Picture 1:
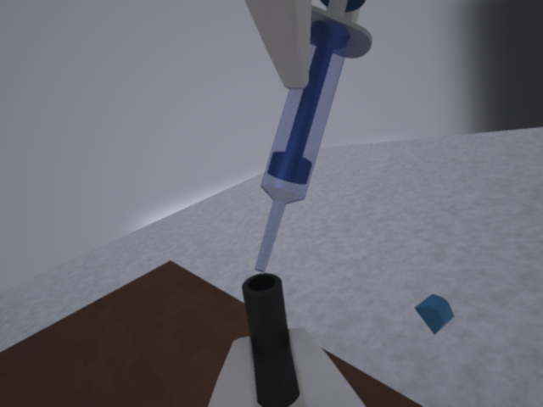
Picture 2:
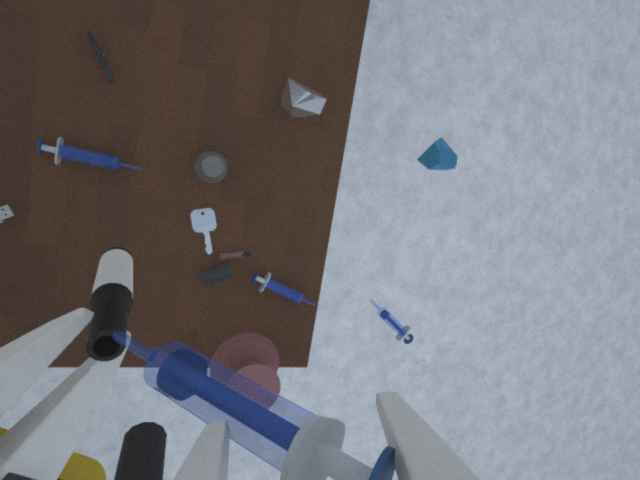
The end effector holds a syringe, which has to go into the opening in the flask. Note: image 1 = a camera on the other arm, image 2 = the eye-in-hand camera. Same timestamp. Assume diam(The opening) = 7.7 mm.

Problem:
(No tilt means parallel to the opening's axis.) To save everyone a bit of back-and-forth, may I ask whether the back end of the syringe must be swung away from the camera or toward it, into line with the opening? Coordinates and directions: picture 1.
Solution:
Toward
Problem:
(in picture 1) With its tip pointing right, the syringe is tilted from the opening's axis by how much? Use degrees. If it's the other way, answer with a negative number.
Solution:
-25
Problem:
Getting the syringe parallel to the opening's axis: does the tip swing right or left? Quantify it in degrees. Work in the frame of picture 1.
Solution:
25° right
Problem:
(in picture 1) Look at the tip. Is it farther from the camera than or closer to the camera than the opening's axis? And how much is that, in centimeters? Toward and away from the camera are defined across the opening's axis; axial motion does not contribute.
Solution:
0.51 cm farther
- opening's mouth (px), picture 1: (261, 282)
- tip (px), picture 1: (259, 270)
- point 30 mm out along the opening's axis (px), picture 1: (245, 177)
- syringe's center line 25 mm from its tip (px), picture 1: (283, 189)
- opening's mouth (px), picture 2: (106, 346)
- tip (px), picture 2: (117, 335)
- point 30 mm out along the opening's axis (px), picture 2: (98, 405)
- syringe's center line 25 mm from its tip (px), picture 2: (167, 365)
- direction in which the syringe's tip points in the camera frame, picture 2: [-0.85, -0.22, 0.48]
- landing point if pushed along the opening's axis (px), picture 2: (117, 334)
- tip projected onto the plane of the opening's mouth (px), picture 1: (260, 273)
